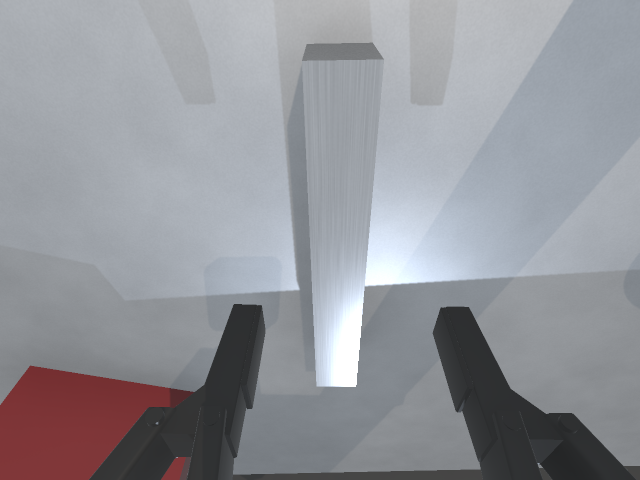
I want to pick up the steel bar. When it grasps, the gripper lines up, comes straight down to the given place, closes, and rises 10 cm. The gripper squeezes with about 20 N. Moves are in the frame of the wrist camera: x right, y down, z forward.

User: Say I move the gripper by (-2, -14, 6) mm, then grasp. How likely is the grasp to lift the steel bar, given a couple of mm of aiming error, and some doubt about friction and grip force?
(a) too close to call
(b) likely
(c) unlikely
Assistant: a

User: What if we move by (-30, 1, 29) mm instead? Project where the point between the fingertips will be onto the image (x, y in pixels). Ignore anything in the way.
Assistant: (280, 306)

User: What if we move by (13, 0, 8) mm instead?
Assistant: (379, 314)

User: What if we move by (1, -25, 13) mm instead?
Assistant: (348, 251)
